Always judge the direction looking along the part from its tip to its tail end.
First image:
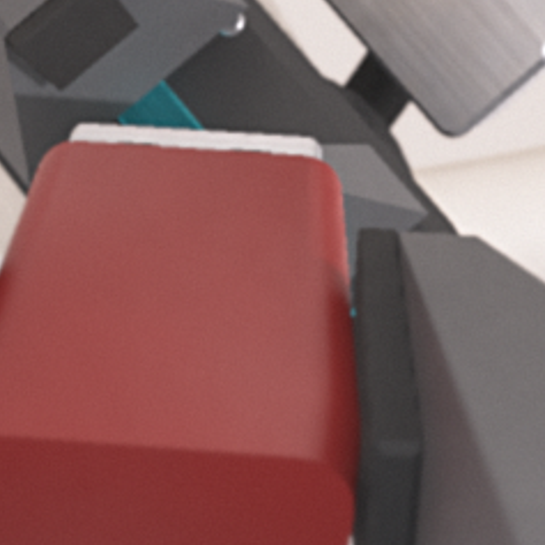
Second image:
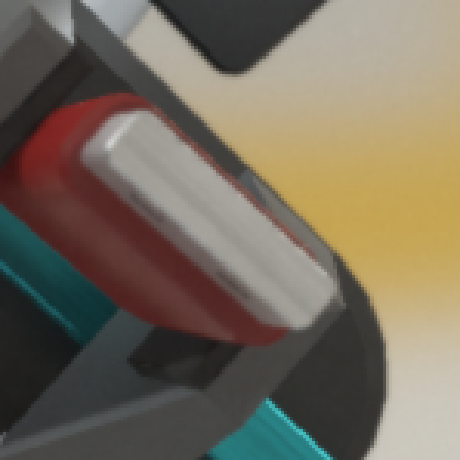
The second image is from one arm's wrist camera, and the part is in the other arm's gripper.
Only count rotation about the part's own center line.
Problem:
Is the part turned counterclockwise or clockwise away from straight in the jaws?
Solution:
counterclockwise
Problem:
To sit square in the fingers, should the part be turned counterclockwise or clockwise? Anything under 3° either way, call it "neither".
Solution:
neither
